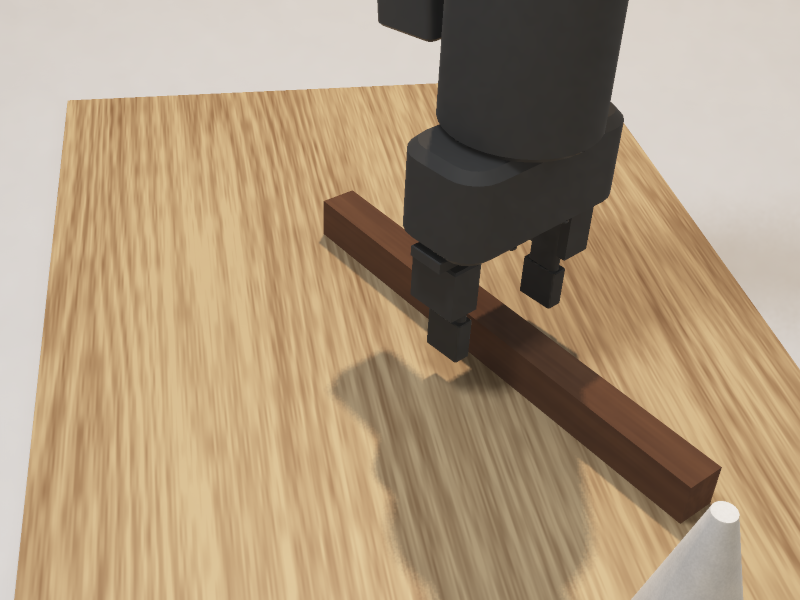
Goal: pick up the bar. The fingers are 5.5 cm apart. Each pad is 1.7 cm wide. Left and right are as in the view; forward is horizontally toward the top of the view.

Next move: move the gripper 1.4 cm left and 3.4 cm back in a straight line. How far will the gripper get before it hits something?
About 2.2 cm
